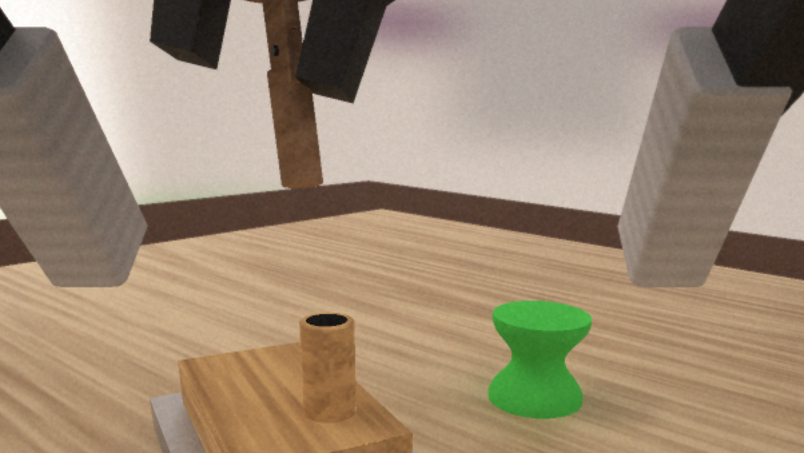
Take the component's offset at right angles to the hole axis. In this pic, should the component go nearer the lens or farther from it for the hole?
Farther

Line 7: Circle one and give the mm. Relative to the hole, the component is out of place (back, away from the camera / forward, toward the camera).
Forward, toward the camera, 6.5 mm

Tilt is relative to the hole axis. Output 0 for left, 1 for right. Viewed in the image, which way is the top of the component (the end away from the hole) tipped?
0

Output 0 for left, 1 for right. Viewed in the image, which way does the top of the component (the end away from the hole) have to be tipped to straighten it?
1

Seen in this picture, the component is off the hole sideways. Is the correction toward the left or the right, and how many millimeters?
Toward the right, 3.7 mm

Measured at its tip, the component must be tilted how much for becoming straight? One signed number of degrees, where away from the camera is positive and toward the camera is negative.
+14.4°
